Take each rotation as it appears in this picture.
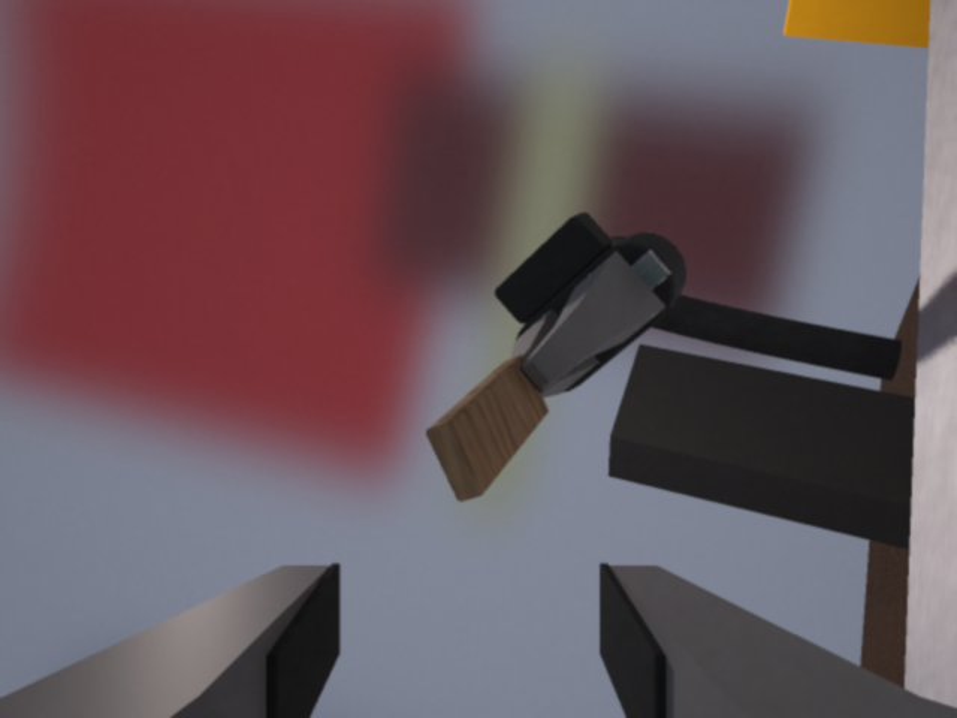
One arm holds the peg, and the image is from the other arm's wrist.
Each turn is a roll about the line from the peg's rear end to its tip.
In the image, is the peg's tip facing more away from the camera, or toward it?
Toward
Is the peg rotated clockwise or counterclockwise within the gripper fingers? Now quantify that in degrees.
18° clockwise
